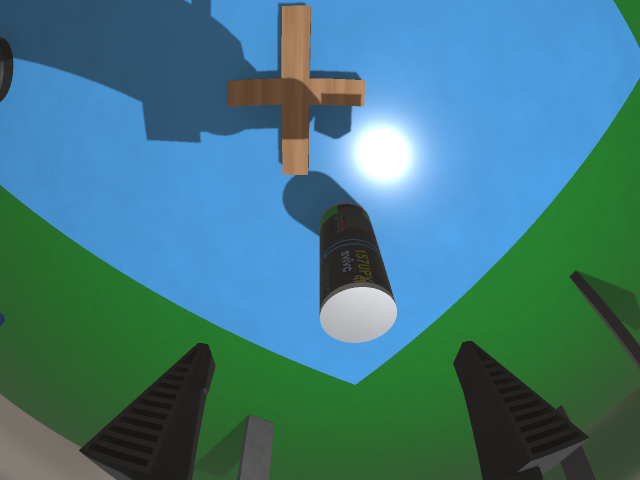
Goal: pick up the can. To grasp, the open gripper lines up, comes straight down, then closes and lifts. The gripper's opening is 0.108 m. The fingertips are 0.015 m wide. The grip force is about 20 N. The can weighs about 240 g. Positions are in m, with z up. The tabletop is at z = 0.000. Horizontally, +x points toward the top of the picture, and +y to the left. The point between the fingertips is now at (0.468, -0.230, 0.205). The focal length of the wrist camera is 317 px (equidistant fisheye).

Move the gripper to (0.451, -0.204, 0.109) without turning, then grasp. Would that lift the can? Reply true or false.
false
